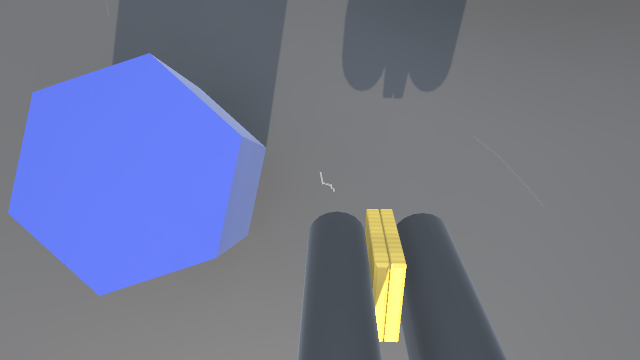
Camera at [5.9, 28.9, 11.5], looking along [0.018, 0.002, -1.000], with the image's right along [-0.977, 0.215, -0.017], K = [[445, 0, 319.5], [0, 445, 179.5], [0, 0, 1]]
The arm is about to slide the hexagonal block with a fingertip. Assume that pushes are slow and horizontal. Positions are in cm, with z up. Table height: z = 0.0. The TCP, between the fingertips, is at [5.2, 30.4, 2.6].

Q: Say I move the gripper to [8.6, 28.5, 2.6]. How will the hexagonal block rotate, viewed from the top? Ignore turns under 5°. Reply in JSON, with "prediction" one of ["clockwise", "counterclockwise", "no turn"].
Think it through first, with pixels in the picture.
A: The push goes from [376, 243] to [190, 190].
In the picture, it goes mostly left.
The center of mass is at [157, 175]. Projected to the push's height, it's at [139, 175].
The push's line passes through the center of mass.
Pushing left, through the center of mass, slides it with almost no turn.
Answer: {"prediction": "no turn"}
